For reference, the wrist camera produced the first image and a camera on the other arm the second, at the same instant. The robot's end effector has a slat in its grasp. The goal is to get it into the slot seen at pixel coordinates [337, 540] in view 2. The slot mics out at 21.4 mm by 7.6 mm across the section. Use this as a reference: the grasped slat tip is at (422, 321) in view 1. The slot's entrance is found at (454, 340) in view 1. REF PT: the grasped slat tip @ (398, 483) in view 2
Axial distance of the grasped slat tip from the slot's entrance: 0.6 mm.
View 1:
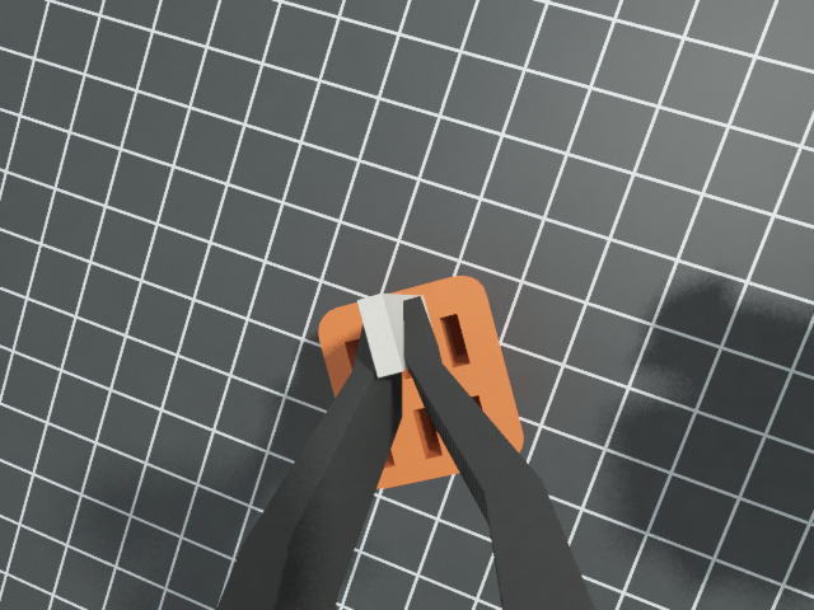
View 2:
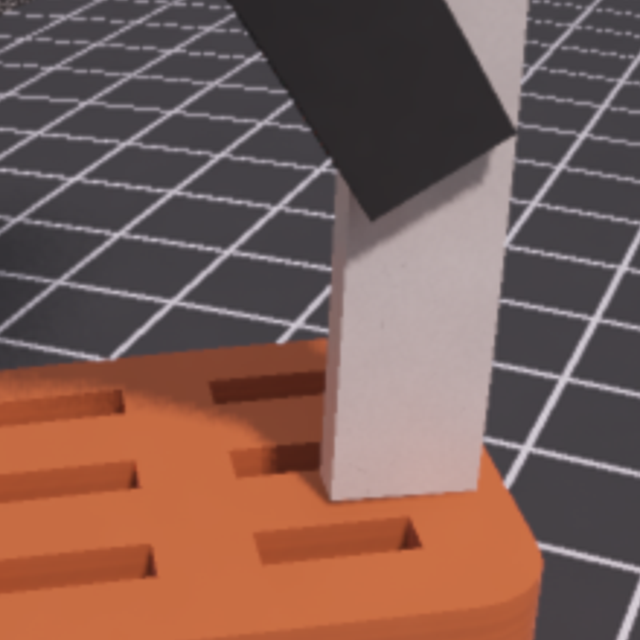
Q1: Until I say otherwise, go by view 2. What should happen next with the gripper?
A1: Tilt the slat's rear end 2° left, pivoting on its leading end. Move the slat 7.9 mm left and 13.4 mm towards the camera. Then slide it straight in.
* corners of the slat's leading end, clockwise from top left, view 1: (408, 300), (423, 295), (436, 343), (421, 348)
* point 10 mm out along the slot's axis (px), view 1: (453, 343)
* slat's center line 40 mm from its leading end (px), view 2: (421, 213)
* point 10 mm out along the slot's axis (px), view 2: (338, 476)
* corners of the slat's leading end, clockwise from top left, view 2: (320, 475), (461, 465), (476, 491), (330, 501)
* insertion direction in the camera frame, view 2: [0.05, 0.80, 0.60]
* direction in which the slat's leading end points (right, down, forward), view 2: [0.01, 0.80, 0.59]
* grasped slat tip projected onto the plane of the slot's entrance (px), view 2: (397, 486)
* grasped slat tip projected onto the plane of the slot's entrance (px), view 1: (422, 321)

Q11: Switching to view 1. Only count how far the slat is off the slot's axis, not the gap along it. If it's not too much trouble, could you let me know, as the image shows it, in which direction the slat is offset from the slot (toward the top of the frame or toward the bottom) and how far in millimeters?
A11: Toward the top of the frame, 7.7 mm

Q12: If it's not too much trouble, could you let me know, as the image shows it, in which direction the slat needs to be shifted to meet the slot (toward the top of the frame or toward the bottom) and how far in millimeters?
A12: Toward the bottom of the frame, 7.7 mm
